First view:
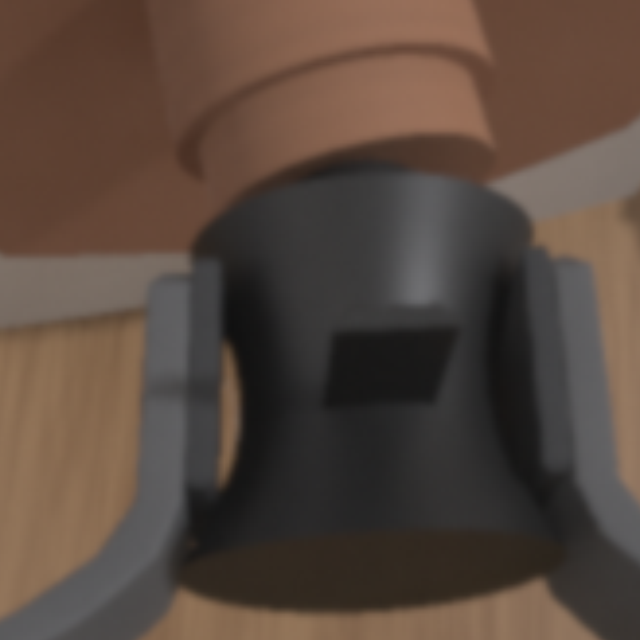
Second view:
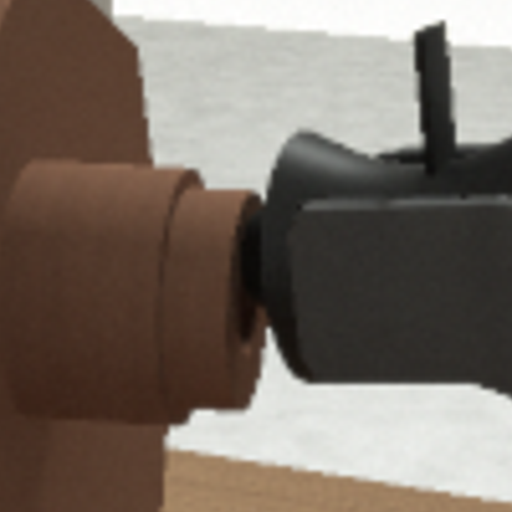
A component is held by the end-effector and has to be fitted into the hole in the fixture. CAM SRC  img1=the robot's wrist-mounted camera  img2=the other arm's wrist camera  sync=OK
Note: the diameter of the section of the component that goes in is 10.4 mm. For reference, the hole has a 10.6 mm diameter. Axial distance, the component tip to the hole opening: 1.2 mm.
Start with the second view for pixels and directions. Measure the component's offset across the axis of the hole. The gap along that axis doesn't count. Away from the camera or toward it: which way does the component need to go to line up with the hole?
away

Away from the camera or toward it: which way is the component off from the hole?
toward

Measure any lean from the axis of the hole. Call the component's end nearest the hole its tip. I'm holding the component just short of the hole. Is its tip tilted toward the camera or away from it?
Away from the camera.

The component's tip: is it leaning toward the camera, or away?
away

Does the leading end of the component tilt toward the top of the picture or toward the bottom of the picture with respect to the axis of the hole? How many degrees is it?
3.8° down

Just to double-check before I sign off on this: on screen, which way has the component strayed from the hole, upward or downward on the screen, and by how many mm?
Upward, 4.6 mm

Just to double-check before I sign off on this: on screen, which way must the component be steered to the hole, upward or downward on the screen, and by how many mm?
Downward, 4.6 mm
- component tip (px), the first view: (359,189)
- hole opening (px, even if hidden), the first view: (356,196)
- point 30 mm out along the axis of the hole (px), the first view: (443,547)
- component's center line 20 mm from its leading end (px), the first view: (368,427)
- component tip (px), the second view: (259,259)
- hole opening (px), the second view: (249,302)
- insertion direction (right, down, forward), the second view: [-0.98, -0.09, 0.16]
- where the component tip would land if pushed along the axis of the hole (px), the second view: (248,258)
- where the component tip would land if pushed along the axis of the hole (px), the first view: (355,175)
